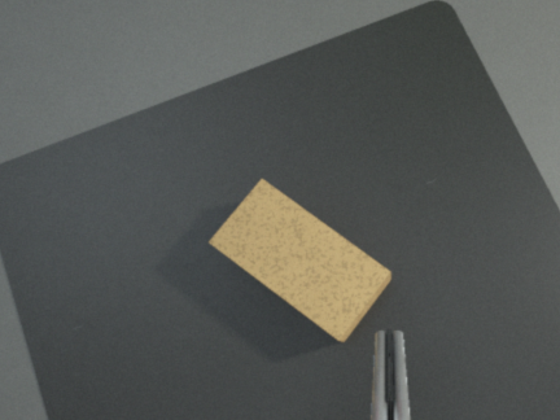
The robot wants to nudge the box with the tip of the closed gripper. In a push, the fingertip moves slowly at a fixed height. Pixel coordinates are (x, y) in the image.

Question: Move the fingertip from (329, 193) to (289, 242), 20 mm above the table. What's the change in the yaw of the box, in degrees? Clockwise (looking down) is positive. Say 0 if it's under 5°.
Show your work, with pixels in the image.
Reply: In the image, it goes mostly down.
The center of mass is at (304, 262).
The push's line passes left of the center of mass.
Pushing down, left of the center of mass, turns it counterclockwise.
Answer: -23
